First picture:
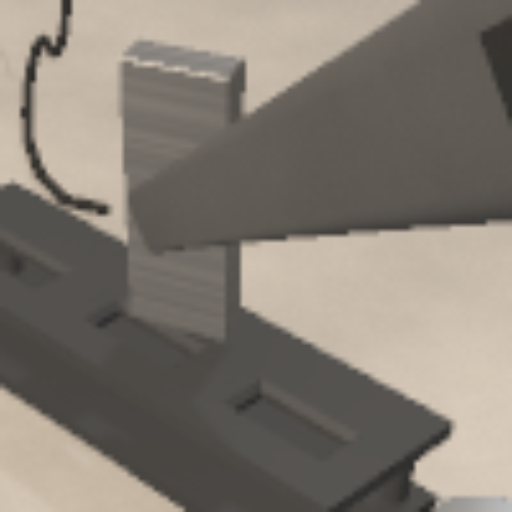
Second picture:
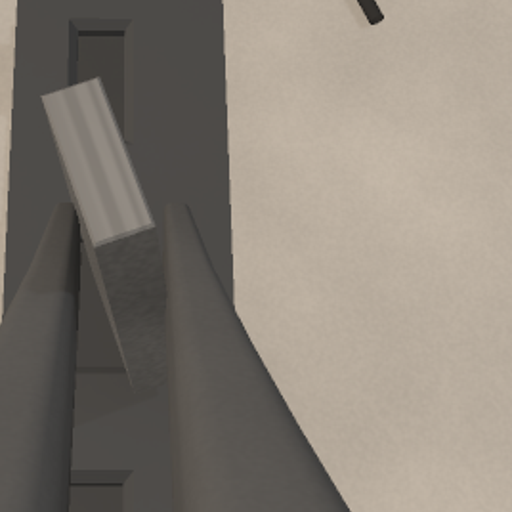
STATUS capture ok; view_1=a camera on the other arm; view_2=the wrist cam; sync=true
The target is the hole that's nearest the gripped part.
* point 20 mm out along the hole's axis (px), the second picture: (95, 243)
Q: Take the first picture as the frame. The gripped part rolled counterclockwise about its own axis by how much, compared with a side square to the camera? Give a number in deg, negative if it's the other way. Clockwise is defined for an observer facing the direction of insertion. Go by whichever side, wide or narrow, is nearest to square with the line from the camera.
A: -26
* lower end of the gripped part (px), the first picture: (184, 319)
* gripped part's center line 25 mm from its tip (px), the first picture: (183, 206)
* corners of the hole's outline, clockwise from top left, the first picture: (93, 318), (121, 303), (196, 346), (167, 363)
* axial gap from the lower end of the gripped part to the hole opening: 2.8 mm
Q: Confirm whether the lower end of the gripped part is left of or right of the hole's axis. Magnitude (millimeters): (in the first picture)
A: right, 7.6 mm
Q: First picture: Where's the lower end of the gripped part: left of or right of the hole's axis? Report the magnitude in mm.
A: right, 7.6 mm
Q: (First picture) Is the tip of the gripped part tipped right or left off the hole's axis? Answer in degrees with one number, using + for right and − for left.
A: 3
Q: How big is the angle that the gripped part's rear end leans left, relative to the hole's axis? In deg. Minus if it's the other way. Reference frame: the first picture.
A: 3
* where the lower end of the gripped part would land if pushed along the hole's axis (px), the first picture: (183, 332)
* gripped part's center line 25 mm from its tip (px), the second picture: (120, 258)
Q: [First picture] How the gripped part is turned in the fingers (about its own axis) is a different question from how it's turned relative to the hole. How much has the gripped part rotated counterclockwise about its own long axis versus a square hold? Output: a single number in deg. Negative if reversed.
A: 18
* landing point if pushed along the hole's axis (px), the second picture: (135, 331)
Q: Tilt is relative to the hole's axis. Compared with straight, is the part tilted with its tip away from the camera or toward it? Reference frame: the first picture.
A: It's tilted with its tip away from the camera.
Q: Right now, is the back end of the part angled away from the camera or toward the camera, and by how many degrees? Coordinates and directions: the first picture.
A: Toward the camera, 4 degrees
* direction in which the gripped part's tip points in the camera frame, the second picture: [0.09, 0.46, 0.88]
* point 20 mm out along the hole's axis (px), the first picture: (147, 240)
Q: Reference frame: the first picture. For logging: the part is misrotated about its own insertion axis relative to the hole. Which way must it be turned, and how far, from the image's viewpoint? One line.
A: clockwise 18 degrees
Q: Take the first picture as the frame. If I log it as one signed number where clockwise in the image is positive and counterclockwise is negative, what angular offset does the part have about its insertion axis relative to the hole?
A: -18°
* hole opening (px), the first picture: (143, 332)
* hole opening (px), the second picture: (98, 297)
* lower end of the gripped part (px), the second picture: (136, 325)
